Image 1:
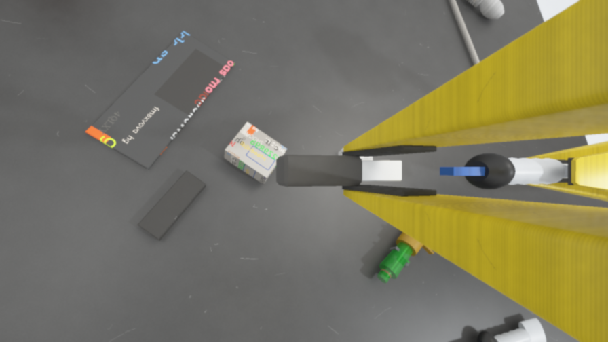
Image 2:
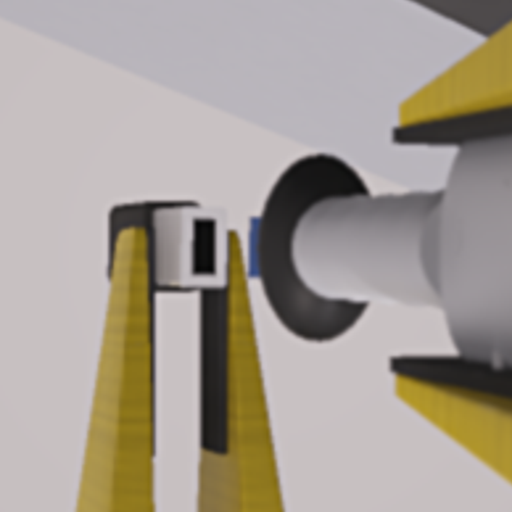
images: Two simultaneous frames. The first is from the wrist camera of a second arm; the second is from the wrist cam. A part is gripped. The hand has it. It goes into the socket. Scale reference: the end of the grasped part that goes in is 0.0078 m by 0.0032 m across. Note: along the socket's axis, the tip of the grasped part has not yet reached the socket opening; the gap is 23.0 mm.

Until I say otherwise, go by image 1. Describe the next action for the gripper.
It's lined up and straight, so push it straight in.
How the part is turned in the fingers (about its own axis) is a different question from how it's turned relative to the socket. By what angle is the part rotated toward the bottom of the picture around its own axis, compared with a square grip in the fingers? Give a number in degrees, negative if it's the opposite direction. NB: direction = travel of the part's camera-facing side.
0
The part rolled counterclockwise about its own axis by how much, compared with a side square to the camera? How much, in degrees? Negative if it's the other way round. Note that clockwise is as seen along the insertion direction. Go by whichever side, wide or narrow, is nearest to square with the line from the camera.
0
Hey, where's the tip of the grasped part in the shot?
[446, 171]
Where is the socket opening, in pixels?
[392, 170]
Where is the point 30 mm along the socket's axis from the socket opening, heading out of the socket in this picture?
[461, 170]
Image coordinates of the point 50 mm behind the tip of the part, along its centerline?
[546, 171]
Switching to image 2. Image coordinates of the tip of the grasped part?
[259, 247]
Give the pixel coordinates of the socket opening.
[204, 246]
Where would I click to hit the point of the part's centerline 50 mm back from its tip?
[451, 249]
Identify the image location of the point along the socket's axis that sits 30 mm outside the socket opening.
[278, 247]
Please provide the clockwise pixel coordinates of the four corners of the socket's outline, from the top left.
[192, 217], [216, 218], [215, 275], [191, 275]
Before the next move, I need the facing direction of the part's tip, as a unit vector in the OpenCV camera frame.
[-0.33, -0.01, 0.94]
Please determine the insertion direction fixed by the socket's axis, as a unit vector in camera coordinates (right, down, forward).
[-0.33, -0.01, 0.94]
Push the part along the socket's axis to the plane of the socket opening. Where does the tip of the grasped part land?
[205, 246]
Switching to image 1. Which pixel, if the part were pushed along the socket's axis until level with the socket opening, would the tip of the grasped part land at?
[392, 171]
